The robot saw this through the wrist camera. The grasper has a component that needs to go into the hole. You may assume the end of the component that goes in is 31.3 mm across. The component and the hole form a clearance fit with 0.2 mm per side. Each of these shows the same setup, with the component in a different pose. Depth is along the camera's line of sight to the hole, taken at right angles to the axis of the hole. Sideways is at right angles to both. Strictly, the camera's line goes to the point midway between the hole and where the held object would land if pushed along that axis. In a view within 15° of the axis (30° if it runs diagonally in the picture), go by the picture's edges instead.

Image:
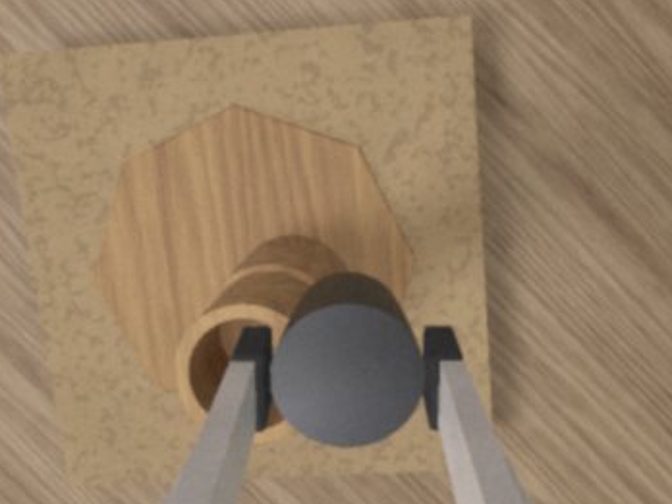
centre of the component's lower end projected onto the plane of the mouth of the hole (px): (349, 321)
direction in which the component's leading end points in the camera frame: [-0.04, -0.21, 0.98]

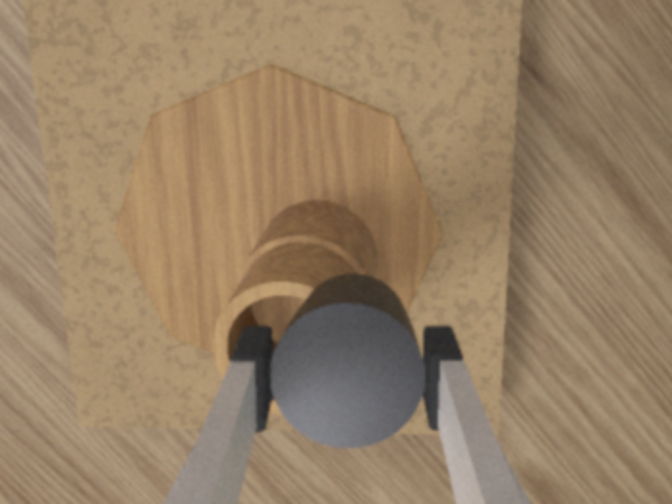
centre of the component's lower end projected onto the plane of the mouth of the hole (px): (354, 318)
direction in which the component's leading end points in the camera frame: [0.00, -0.19, 0.98]

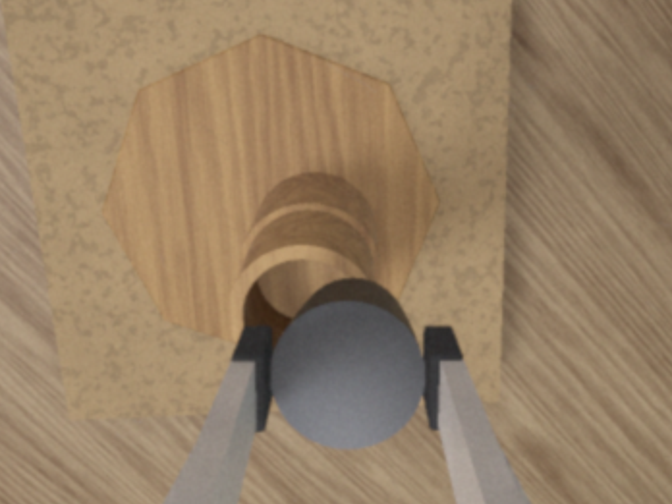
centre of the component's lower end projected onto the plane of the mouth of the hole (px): (352, 322)
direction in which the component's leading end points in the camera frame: [0.00, -0.14, 0.99]

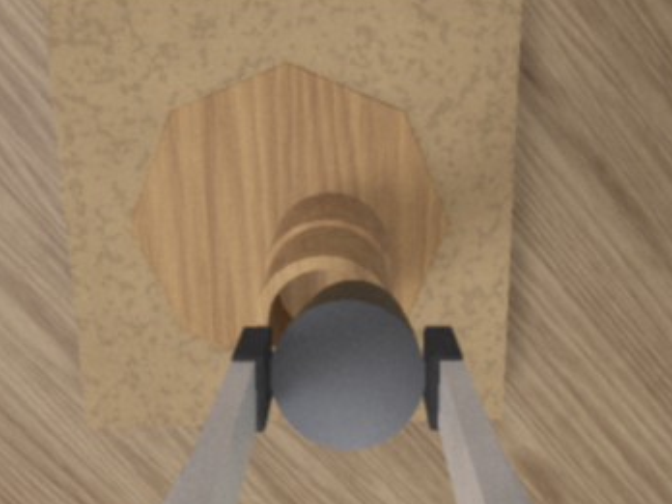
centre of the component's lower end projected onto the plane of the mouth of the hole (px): (353, 309)
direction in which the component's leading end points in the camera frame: [0.01, -0.12, 0.99]

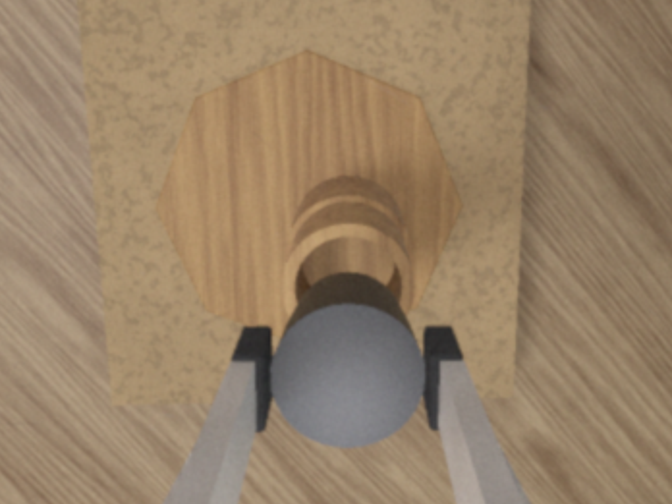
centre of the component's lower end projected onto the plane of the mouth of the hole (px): (348, 288)
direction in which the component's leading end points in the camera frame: [-0.04, -0.21, 0.98]
